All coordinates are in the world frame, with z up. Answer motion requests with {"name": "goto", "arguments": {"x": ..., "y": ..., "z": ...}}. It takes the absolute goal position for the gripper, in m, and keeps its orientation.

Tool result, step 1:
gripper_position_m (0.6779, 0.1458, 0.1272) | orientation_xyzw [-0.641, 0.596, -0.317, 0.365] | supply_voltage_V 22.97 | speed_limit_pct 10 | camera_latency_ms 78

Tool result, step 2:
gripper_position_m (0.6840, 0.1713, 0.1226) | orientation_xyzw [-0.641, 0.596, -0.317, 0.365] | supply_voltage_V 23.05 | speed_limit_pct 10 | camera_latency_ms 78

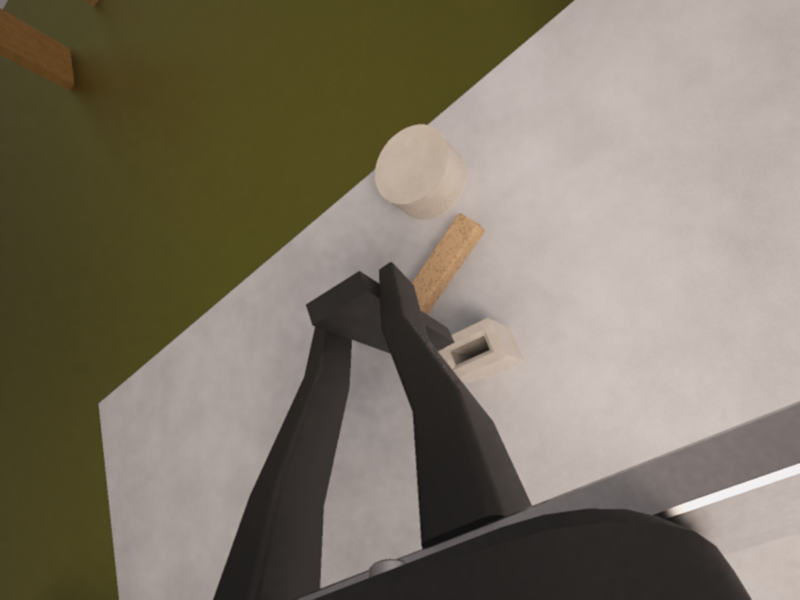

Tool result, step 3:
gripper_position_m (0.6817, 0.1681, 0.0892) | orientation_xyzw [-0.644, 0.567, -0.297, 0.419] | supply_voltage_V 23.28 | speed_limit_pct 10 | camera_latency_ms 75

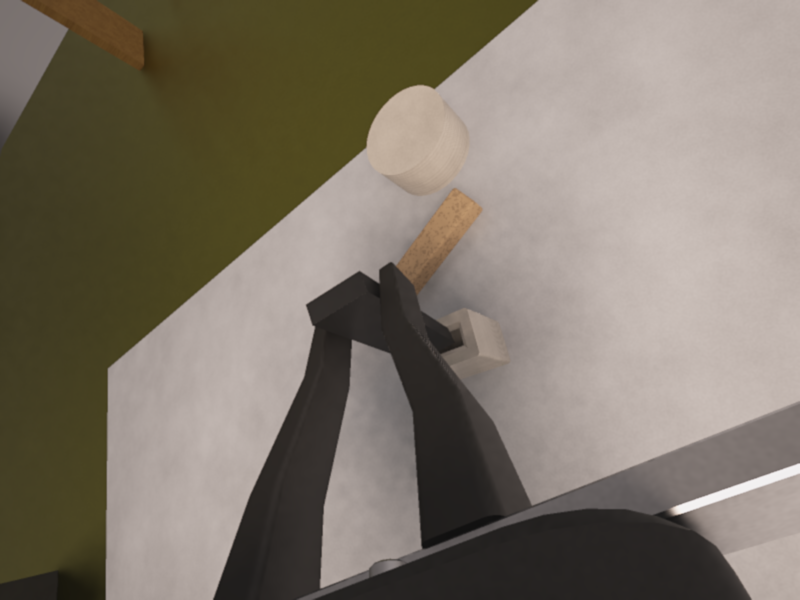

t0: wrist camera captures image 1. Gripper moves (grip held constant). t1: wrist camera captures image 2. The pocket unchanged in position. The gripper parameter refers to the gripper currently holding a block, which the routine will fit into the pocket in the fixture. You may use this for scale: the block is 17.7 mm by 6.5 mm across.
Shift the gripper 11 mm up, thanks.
{"name": "goto", "arguments": {"x": 0.6817, "y": 0.1681, "z": 0.1002}}

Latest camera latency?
75 ms

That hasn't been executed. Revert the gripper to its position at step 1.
{"name": "goto", "arguments": {"x": 0.6779, "y": 0.1458, "z": 0.1272}}
